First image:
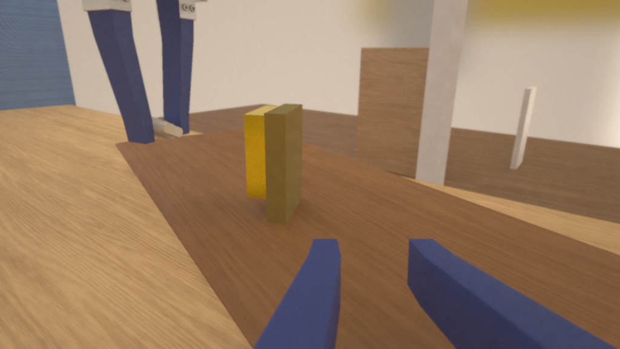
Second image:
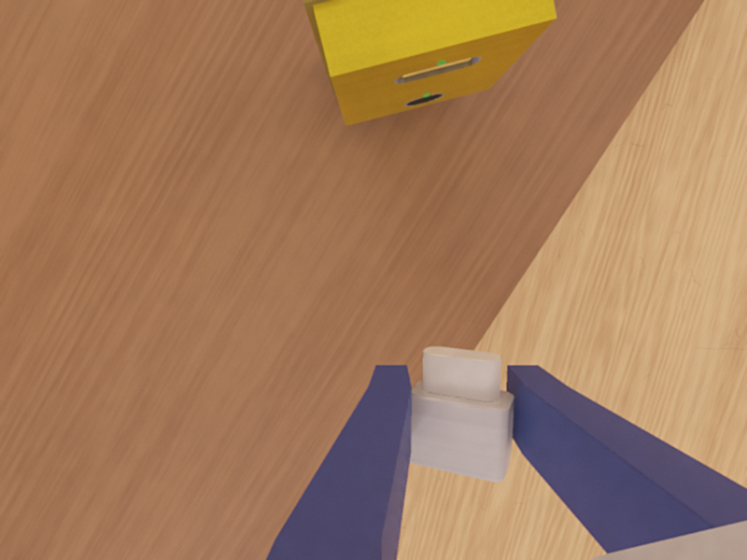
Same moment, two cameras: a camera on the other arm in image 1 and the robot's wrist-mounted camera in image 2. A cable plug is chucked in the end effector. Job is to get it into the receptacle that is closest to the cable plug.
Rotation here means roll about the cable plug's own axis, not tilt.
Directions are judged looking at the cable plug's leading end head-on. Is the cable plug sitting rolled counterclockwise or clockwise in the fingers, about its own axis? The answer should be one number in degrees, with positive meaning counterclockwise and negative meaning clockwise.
-24
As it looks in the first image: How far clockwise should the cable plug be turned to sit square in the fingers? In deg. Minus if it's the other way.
-24
